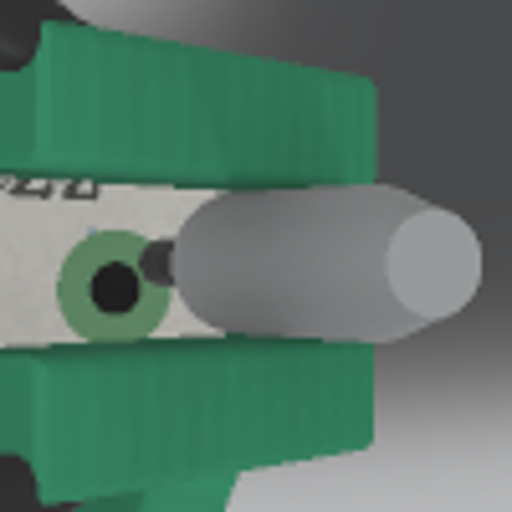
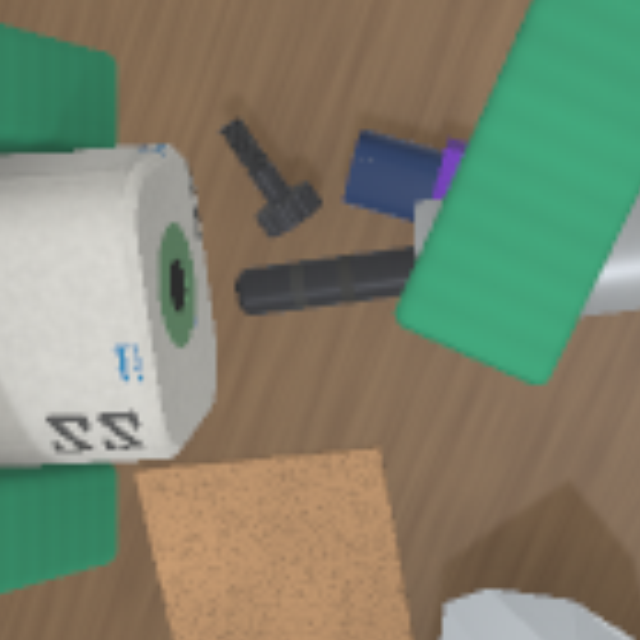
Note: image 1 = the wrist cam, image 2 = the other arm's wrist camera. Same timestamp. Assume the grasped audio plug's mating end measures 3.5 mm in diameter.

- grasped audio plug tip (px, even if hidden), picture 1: [159, 262]
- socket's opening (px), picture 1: [115, 288]
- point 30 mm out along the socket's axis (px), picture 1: [327, 299]
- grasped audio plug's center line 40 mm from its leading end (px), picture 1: [431, 263]
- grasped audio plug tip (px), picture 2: [240, 293]
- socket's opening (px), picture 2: [177, 285]
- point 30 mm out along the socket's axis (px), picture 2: [592, 261]
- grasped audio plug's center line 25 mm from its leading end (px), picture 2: [578, 248]
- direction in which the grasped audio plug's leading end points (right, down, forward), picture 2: [-0.99, 0.13, 0.11]
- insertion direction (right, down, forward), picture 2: [-0.99, 0.05, 0.10]
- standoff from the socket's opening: 4.0 mm
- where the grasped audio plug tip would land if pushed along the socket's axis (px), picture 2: [187, 296]
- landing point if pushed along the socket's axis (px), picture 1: [134, 261]
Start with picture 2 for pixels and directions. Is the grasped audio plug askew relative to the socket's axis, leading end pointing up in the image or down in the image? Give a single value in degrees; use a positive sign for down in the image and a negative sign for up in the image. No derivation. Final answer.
+4
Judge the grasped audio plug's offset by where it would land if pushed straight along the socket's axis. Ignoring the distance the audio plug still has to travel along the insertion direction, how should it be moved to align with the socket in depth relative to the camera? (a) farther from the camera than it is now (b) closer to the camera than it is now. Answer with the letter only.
b
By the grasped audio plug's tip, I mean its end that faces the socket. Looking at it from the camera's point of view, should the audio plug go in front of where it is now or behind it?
front
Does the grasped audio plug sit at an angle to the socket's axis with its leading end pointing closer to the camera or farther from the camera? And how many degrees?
0 degrees
